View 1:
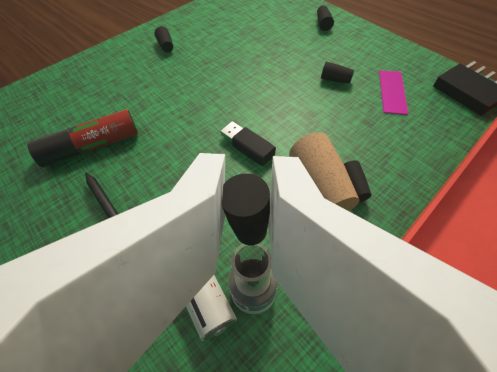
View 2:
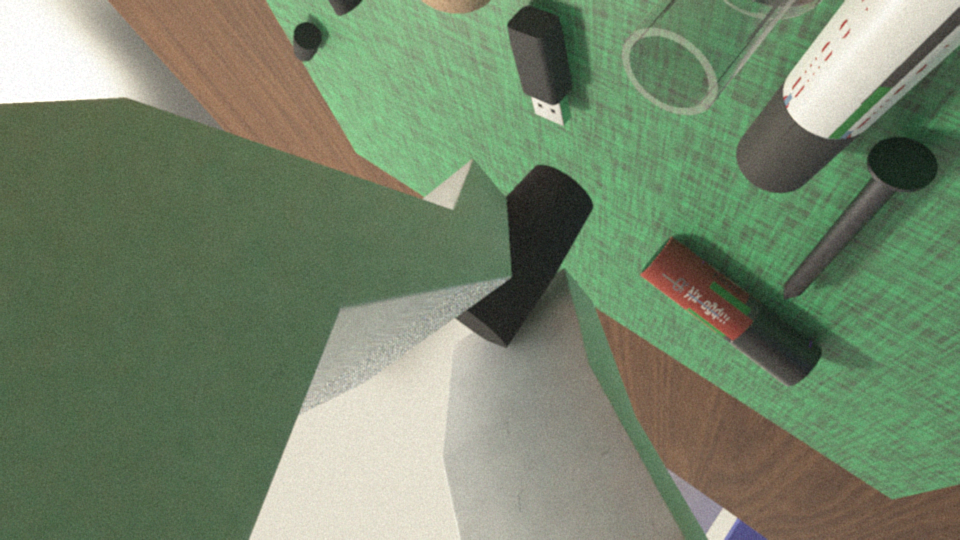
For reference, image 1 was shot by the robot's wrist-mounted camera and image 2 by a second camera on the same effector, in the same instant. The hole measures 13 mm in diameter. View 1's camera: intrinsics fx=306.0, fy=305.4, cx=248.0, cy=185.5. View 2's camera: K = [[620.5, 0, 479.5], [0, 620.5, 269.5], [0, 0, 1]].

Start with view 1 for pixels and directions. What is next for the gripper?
Swing the held part's tail end 3° to the right, pivoting on its tip. Shift the held part 0.5 mm to the left and 1.8 mm nearer to the camera. Then slide it straight in.
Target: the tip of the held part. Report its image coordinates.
(251, 230)
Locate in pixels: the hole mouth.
(251, 260)
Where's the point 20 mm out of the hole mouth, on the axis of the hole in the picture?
(250, 240)
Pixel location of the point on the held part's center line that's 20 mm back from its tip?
(245, 199)
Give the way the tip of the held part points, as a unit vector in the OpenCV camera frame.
[0.09, 0.54, 0.83]
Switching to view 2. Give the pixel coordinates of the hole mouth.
(667, 73)
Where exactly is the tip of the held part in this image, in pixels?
(562, 189)
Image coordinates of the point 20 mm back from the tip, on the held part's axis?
(477, 303)
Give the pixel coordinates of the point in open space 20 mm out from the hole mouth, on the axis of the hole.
(587, 171)
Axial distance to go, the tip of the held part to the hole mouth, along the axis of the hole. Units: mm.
23.7 mm
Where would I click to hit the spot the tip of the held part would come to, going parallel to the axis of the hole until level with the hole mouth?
(657, 74)
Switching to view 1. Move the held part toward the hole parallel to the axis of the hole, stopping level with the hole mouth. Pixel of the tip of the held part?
(252, 256)
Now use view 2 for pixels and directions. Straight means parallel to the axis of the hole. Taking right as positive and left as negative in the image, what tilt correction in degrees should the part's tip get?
3°
